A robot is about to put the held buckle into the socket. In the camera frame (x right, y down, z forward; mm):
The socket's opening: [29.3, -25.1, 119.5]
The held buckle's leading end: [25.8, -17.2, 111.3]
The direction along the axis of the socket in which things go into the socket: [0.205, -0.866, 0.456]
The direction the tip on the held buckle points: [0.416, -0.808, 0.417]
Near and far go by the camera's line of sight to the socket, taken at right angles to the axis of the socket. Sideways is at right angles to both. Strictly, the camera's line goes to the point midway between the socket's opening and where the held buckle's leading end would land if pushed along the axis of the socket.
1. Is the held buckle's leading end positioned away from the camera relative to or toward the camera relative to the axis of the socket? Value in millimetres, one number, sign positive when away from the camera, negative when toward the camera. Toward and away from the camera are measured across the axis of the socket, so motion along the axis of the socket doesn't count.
-3.7

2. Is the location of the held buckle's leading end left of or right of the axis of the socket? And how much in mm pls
Left, 0.7 mm

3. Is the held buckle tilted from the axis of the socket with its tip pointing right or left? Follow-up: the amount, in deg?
Right, 13°
